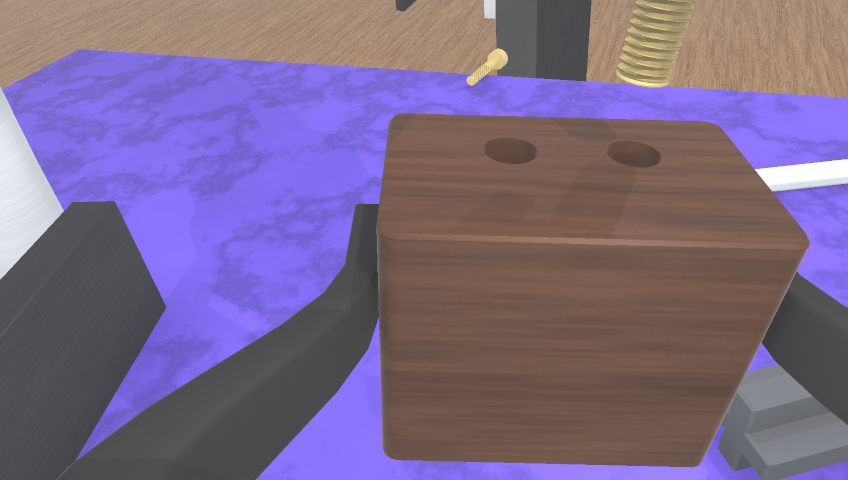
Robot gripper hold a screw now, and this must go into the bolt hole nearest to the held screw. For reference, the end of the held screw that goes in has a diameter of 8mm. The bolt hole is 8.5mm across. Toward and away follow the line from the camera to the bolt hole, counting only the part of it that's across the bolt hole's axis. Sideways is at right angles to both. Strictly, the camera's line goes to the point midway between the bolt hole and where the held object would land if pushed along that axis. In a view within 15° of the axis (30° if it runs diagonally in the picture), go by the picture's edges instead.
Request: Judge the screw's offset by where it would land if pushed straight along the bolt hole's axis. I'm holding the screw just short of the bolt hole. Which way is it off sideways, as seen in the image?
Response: Left.
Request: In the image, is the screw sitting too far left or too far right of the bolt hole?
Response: Left
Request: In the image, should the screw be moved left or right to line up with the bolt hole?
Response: Right
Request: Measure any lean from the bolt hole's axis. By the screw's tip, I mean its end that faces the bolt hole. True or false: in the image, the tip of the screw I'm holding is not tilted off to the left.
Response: False
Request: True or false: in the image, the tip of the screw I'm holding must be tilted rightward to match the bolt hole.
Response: True
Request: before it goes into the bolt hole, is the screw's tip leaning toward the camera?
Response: yes
